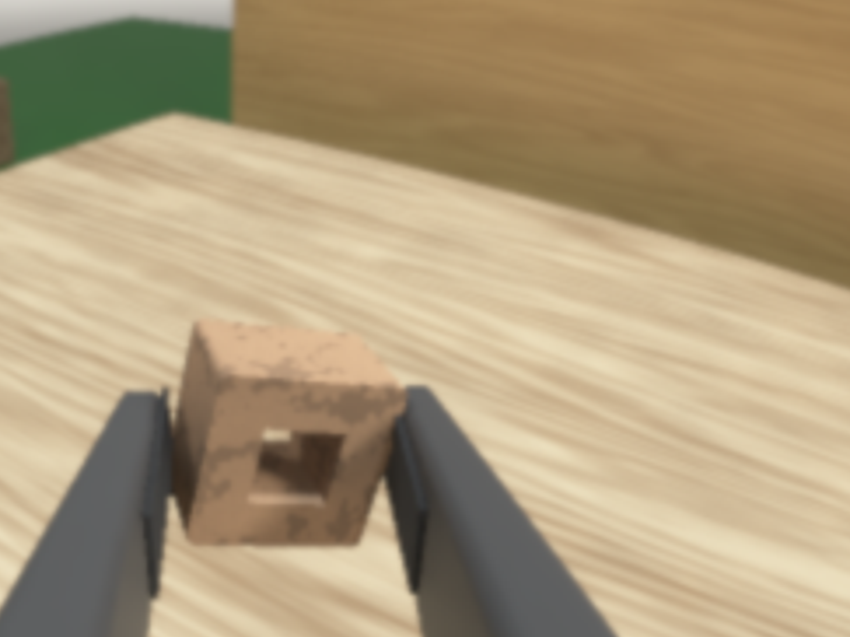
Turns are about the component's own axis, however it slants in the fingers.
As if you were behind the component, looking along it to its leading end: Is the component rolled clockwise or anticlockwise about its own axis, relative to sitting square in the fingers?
Clockwise
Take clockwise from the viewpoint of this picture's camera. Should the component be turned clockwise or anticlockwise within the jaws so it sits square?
Anticlockwise
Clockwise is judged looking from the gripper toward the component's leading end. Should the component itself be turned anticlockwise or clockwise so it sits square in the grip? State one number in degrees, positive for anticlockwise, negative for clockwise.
13.0
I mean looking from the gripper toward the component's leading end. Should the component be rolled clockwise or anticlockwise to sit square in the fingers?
Anticlockwise
